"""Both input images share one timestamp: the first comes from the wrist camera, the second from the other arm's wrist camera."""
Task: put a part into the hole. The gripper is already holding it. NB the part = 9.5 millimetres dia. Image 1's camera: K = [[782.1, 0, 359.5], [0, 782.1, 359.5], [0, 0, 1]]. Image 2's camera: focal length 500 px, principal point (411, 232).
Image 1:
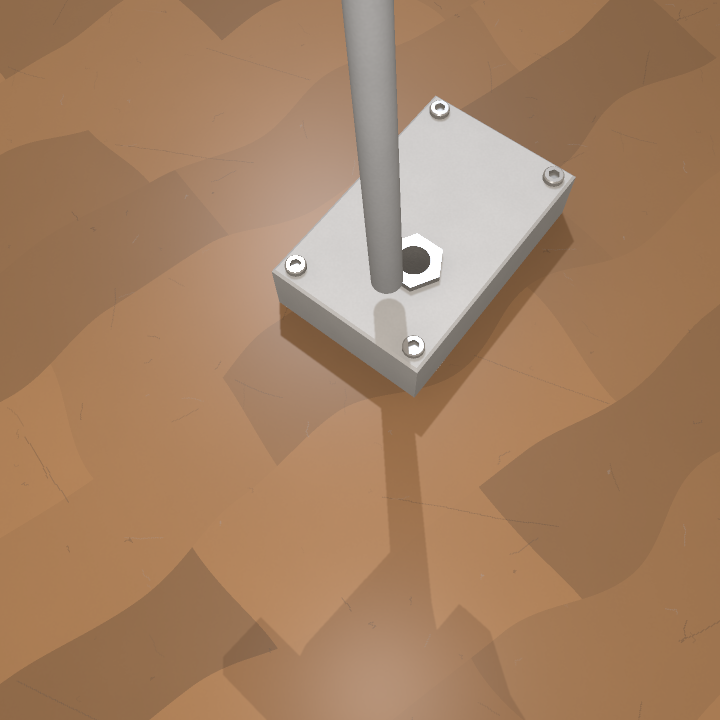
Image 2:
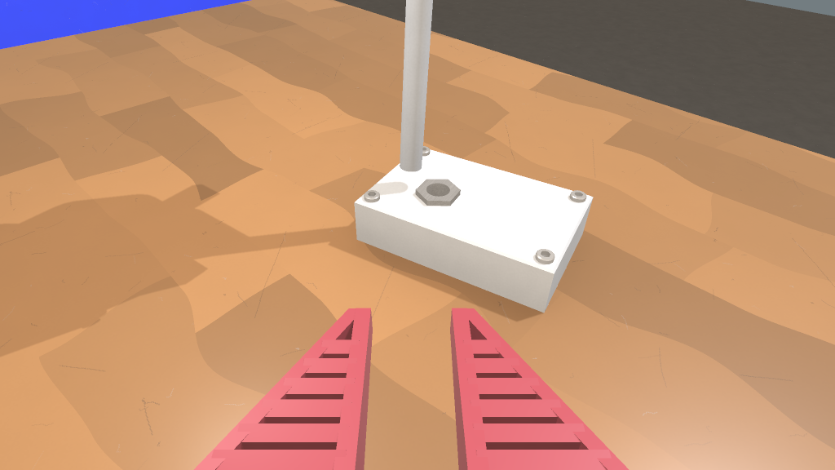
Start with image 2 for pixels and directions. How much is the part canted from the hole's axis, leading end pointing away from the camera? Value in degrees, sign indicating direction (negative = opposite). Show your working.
If it were straight, the part would be seen about 59° from end-on
It's seen about 62° from end-on
Its top leans 62 - 59 = 3° away from the camera, so its leading end points towards the camera
Final answer: -3

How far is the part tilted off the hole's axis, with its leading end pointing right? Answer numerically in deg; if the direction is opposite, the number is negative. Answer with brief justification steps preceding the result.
Leading end at (410, 166)
50 mm back along its center line: (417, 47)
If it were straight, that would be at (412, 49)
The difference has a component of 4.6 px right
At about 2.69 px/mm, that's 4.6 / 2.69 = 1.7 mm
Its top leans asin(1.7 / 50) = 2° that way, so its leading end points left
Final answer: -2

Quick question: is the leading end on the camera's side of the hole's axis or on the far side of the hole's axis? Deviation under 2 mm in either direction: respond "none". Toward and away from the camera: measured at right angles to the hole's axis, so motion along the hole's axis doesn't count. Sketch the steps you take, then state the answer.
Image 2: leading end at (410, 166), hole at (438, 189)
Image 1: leading end at (386, 279), hole at (413, 260)
Let g be the gap along the axis, d the offset away from image 2's camera, and s the offset to the right in image 2
s ≈ -12.1 mm
In image 2 it looks 9.3 mm out along the axis: 0.83 g + 0.55 d + 0.02 s = 9.3
In image 1 it looks -7.4 mm across the axis (right is positive): -1.0 d + 0.09 s = -7.4
Solving: g = 7.3 mm, d = 6.3 mm
Final answer: far side
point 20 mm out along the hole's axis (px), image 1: (416, 224)
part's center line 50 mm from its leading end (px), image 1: (379, 169)
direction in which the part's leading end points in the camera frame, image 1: [0.07, 0.43, 0.90]
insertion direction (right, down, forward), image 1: [0.02, 0.39, 0.92]
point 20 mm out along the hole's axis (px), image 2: (440, 148)
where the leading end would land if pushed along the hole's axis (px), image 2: (410, 180)
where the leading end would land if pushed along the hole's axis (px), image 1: (386, 291)

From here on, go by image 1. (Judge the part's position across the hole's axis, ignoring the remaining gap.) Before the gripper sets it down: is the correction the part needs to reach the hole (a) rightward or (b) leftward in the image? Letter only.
a

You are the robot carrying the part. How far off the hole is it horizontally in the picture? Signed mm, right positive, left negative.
-7.8 mm

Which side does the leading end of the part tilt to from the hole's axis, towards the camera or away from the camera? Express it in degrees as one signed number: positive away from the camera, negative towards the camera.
-2

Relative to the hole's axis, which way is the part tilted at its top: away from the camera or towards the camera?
away
